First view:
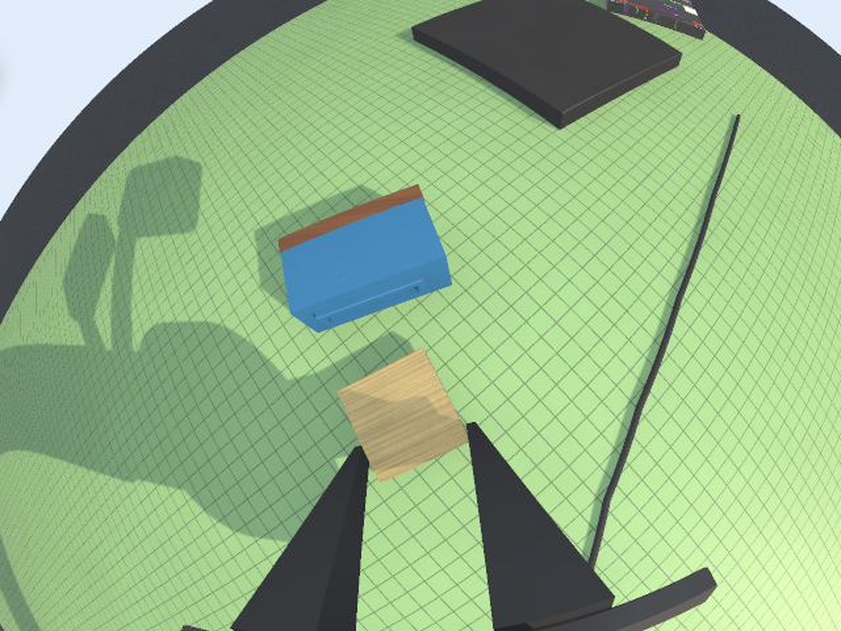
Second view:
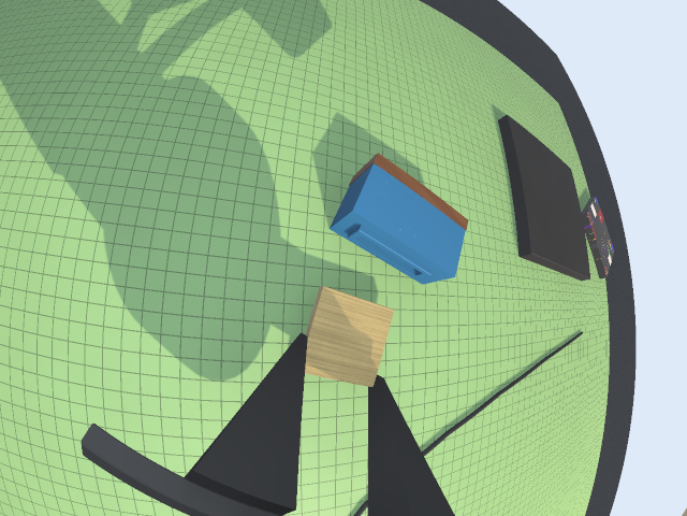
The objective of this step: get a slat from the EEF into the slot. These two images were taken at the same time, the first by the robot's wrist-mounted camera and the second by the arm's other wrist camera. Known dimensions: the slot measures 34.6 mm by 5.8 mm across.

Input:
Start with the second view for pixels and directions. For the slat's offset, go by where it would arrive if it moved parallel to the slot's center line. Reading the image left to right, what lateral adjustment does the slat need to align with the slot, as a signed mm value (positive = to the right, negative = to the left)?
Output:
+7 mm

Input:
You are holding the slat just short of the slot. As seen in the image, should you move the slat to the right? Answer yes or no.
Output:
Yes

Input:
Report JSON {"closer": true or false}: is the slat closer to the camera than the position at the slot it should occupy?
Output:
{"closer": false}

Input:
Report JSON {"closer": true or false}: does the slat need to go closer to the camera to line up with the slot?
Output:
{"closer": true}

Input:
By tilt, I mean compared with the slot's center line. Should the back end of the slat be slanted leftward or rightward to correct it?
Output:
It should be slanted leftward.

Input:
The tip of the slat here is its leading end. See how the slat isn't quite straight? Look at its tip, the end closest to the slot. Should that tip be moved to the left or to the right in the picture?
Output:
Right

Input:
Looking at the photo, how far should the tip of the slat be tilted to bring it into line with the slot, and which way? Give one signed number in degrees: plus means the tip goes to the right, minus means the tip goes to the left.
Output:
5°

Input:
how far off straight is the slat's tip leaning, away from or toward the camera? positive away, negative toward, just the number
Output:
-8°
